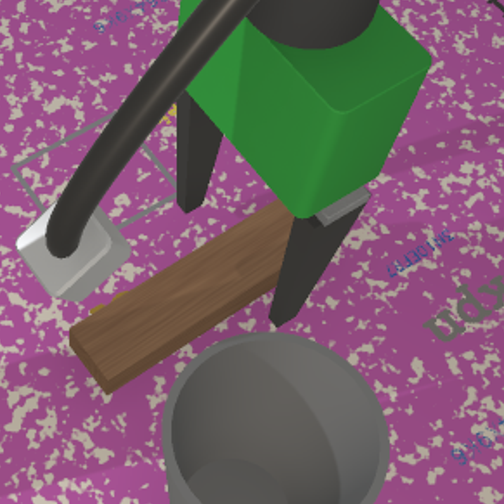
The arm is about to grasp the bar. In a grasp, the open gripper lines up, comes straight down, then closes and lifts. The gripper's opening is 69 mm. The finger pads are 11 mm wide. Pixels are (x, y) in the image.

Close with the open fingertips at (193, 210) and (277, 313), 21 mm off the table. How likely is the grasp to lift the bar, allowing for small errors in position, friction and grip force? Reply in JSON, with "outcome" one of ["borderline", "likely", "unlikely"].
{"outcome": "borderline"}
